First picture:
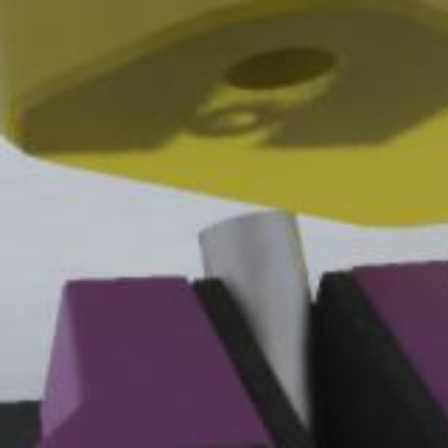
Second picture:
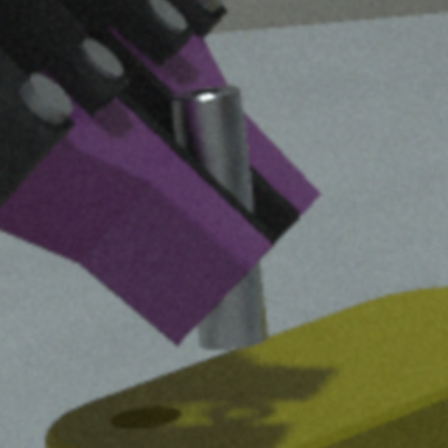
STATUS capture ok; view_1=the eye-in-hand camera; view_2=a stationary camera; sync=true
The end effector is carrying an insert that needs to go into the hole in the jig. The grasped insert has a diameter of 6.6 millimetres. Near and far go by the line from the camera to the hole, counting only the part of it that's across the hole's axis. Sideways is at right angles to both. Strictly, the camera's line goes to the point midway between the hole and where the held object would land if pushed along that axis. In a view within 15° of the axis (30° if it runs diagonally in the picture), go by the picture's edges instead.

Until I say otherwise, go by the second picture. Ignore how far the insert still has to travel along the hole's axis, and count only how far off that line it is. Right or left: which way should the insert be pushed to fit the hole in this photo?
It should be pushed to the left.
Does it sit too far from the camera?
No.
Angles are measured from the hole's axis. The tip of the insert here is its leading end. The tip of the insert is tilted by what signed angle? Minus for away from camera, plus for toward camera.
+3°
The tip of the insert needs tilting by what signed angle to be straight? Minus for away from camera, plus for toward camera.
-3°
